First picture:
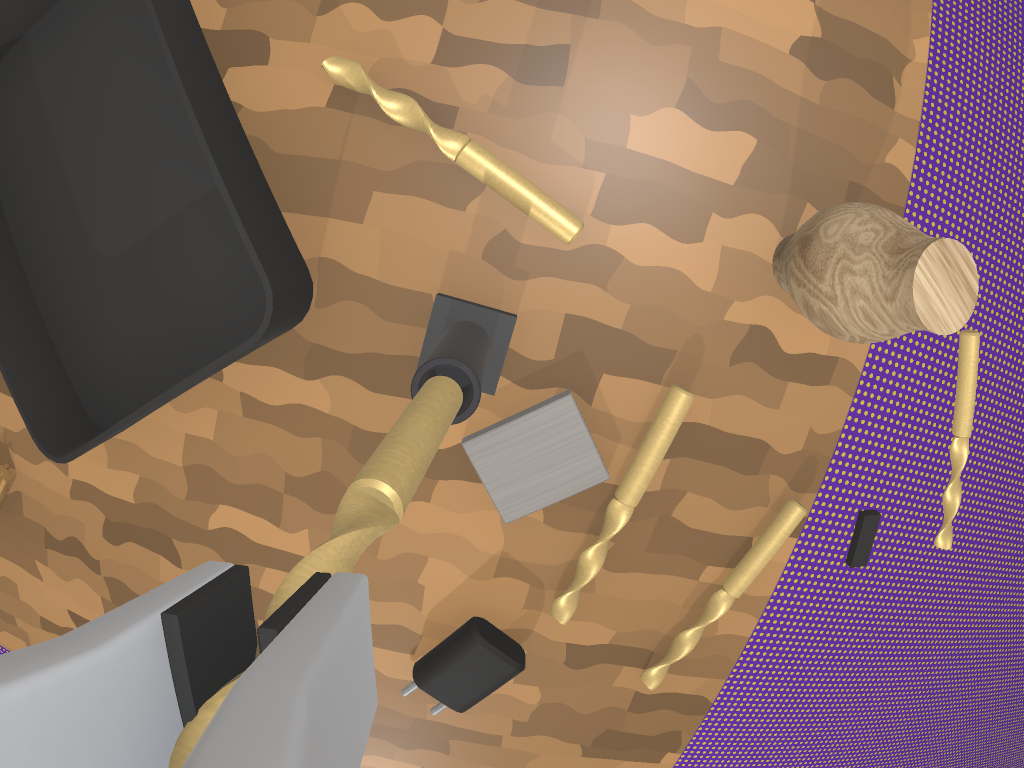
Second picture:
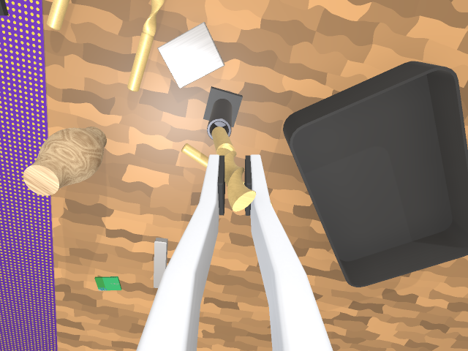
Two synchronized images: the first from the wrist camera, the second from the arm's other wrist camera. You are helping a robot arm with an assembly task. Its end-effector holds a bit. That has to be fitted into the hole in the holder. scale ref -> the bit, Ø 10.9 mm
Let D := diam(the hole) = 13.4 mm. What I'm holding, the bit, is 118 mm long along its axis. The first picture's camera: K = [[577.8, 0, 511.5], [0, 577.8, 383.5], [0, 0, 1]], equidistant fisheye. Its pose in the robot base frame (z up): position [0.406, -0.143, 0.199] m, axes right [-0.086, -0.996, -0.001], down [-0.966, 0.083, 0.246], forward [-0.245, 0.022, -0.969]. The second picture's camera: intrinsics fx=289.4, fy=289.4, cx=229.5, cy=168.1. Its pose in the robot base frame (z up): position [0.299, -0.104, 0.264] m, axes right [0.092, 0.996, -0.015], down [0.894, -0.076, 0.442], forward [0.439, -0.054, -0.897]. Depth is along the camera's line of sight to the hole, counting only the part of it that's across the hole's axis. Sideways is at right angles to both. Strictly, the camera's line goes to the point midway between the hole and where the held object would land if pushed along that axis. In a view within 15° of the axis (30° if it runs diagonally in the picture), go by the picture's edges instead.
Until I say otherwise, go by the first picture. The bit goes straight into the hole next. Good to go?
No. Swing the bit's back end 4° to the right and 9° toward the viewer, pivoting on its leading end. Then guide it straight in.
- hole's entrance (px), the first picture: x=445, y=391
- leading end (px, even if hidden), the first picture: x=443, y=394
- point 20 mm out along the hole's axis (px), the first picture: x=435, y=414
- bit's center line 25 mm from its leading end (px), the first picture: x=415, y=437
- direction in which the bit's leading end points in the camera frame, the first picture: [0.13, -0.36, 0.92]
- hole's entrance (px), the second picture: x=219, y=130
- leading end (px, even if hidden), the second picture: x=218, y=133
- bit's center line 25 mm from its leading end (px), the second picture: x=221, y=141
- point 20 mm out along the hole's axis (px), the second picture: x=217, y=139
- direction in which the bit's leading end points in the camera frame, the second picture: [-0.11, -0.33, 0.94]
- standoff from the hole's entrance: 5.0 mm
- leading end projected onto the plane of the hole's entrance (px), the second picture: x=219, y=131
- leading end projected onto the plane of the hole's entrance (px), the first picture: x=445, y=389
